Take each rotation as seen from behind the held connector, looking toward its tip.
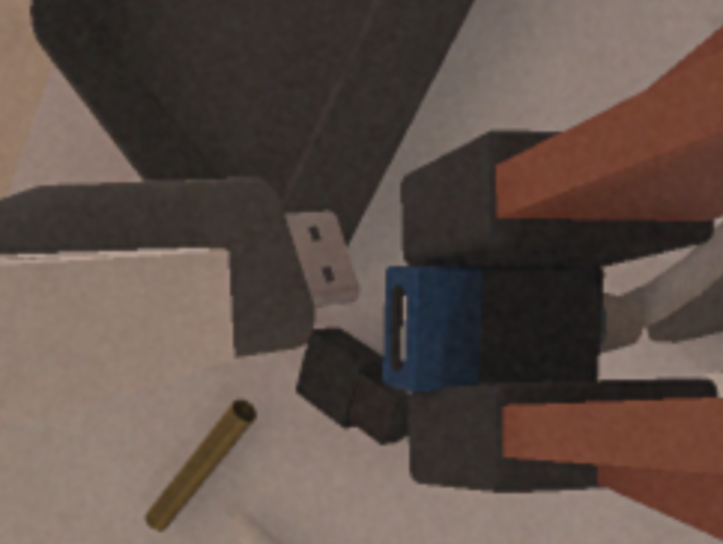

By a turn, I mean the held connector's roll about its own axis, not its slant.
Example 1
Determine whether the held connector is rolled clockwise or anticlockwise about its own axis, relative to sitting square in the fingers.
anticlockwise
